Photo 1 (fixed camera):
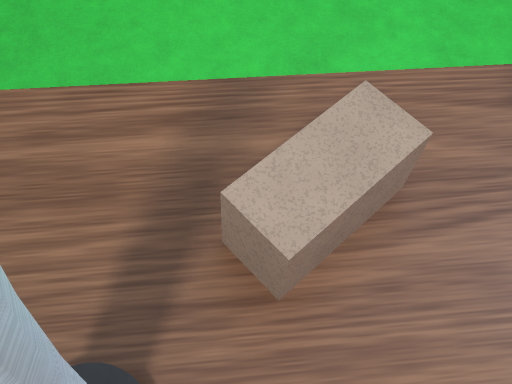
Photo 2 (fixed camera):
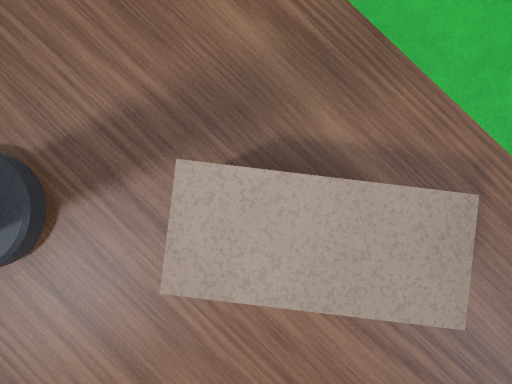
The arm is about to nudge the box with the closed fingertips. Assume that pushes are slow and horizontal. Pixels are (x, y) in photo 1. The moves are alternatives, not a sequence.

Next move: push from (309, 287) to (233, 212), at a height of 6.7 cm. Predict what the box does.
It slides, and turns clockwise by about 35° (seen from above).

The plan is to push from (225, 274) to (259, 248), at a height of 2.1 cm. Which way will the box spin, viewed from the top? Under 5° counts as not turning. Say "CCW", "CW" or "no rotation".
no rotation
